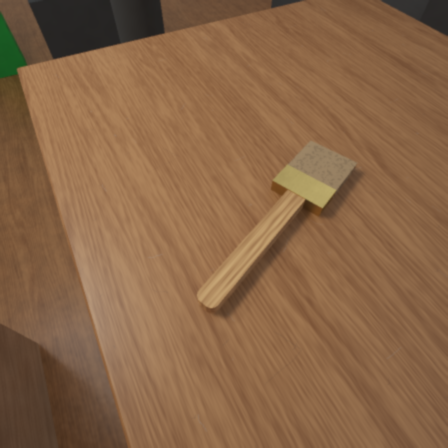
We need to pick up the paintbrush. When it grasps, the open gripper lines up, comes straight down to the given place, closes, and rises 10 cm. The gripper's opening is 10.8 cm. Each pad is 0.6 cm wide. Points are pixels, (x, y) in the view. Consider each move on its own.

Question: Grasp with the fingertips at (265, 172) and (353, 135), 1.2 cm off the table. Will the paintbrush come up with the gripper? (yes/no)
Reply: no

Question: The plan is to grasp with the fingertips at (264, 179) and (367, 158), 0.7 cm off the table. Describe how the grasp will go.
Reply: It slips out as the fingers close.

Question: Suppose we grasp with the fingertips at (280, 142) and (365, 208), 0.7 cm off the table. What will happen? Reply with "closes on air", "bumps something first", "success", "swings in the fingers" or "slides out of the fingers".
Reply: success

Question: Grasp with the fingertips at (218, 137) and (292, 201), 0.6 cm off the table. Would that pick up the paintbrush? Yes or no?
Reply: No

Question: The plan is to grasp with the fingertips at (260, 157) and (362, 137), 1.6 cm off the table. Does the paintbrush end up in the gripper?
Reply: No.

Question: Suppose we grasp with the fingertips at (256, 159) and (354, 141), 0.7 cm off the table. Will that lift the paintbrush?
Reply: No

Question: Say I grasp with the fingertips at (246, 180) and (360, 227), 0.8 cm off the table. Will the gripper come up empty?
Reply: No

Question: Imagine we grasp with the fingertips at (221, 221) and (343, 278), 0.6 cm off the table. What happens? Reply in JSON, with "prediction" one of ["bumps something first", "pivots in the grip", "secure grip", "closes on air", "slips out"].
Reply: {"prediction": "secure grip"}

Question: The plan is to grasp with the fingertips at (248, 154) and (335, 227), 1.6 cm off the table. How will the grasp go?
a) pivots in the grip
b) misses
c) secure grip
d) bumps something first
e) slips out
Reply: b

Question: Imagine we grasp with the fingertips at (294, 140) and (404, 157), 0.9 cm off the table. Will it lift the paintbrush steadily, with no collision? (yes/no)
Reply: no

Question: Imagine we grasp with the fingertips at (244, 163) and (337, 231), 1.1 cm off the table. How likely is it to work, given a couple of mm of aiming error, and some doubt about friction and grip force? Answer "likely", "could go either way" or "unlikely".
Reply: could go either way
